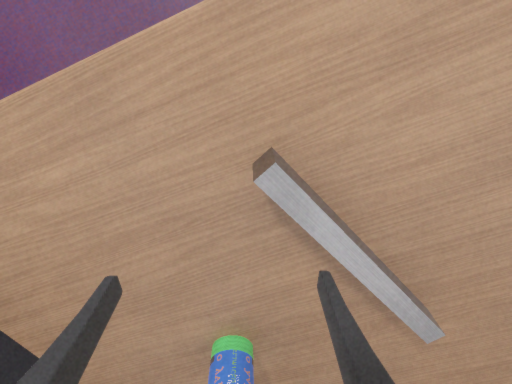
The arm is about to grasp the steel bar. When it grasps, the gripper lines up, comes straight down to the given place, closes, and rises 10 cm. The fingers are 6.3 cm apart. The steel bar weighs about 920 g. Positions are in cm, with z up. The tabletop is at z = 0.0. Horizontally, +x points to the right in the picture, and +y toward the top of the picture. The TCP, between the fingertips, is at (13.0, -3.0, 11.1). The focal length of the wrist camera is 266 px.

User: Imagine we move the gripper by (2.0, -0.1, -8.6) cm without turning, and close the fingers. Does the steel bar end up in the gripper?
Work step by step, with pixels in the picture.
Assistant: Open fingertips: (213, 173) and (317, 171)
Their height above the table: 2.5 cm
Way in: clear.
The fingers overlap it by 0.3 cm from their tips.
They meet a corner or a slope.
That's too steep for friction to hold.
Answer: No.
